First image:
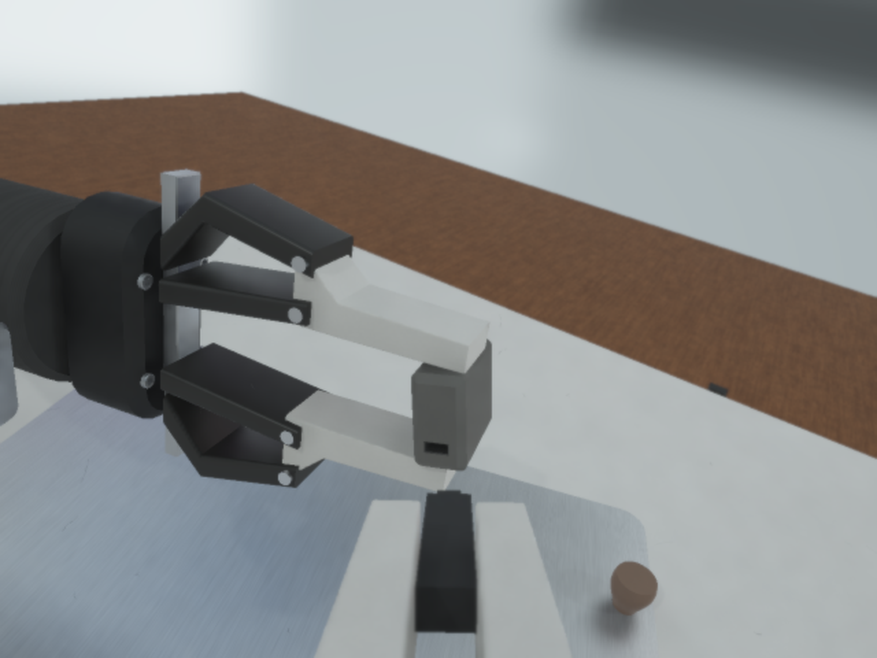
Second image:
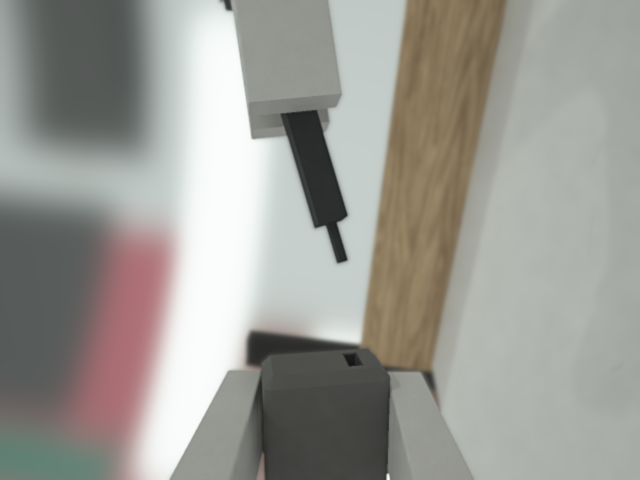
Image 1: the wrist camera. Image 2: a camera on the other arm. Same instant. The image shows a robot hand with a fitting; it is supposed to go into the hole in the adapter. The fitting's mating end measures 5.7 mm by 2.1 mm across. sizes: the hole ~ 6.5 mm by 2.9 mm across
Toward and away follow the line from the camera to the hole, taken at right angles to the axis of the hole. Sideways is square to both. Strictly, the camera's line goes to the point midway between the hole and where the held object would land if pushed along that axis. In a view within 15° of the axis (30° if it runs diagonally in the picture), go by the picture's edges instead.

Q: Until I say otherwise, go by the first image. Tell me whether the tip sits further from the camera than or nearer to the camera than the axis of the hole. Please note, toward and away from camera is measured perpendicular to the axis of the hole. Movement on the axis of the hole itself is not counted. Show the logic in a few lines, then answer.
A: The first image: tip at [449, 494], hole at [436, 448]
The second image: tip at [342, 262], hole at [352, 359]
Let g be the gap along the axis, d the offset away from the first image's camera, and s the offset to the right in the first image
s ≈ 8.7 mm
In the first image it looks 7.4 mm out along the axis: 0.56 g + 0.83 d - 0.04 s = 7.4
In the second image it looks 23.2 mm out along the axis: 0.91 g - 0.1 d + 0.4 s = 23.2
Solving: g = 21.1 mm, d = -4.9 mm
Final answer: Nearer
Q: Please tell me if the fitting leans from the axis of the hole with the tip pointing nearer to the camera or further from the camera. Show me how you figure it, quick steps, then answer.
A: Tip at [449, 494]
50 mm back along its center line: [446, 597]
If it were straight, that would be at [366, 652]
The difference has a component of 73.4 px nearer to the camera
At about 4.35 px/mm, that's 73.4 / 4.35 = 16.9 mm
Its back end leans asin(16.9 / 50) = 20° that way, so its tip points further from the camera
Final answer: Further
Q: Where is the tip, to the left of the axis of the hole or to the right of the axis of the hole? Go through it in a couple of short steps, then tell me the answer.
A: Tip at [449, 494], hole at [436, 448]
Gap along the axis ≈ 21.1 mm
Pushed straight in, it lands at [471, 451]
Its miss has a component of 32.0 px to the right
Scale that way ≈ 3.68 px/mm
Offset = 32.0 / 3.68 = 8.7 mm
Final answer: Right
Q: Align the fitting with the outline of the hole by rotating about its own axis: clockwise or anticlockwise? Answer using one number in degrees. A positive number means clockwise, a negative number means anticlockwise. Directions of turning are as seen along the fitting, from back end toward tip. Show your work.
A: Across its tip, its midline runs from [437, 493] to [460, 494]
Matched to the hole, that would run from [437, 493] to [460, 494]
So it's rolled about 0°
Final answer: 0
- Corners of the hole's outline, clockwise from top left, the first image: [424, 442], [447, 445], [447, 454], [425, 451]
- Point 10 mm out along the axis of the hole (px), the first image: [424, 466]
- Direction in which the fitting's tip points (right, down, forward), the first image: [0.02, -0.08, 1.00]
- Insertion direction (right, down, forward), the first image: [0.29, -0.31, 0.90]
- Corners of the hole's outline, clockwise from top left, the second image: [343, 354], [355, 353], [362, 364], [349, 365]
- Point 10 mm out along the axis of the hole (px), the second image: [353, 318]
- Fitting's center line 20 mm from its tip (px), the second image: [319, 186]
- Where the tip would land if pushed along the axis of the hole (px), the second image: [342, 342]
